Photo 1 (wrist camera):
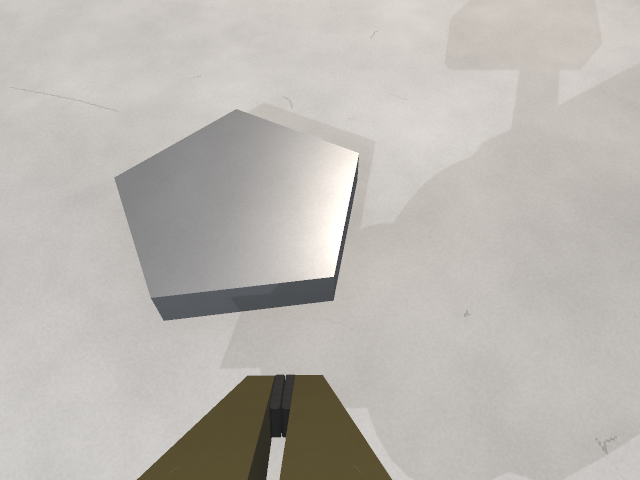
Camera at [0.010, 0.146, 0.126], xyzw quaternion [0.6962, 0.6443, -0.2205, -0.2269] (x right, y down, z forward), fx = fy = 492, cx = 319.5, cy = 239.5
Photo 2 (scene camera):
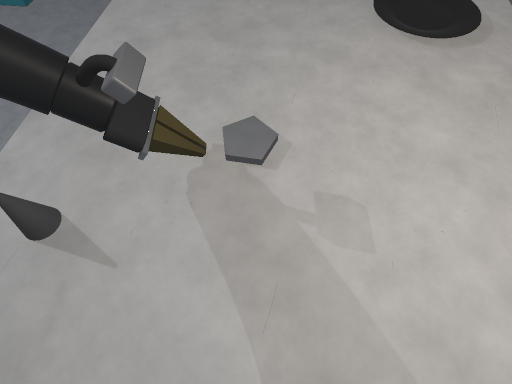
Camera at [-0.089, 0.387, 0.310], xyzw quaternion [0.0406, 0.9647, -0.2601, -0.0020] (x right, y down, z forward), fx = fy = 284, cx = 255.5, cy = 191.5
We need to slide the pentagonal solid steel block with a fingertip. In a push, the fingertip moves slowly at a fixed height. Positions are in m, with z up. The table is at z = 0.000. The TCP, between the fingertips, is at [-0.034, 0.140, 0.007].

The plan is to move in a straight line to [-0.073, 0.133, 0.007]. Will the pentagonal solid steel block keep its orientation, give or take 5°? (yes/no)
yes
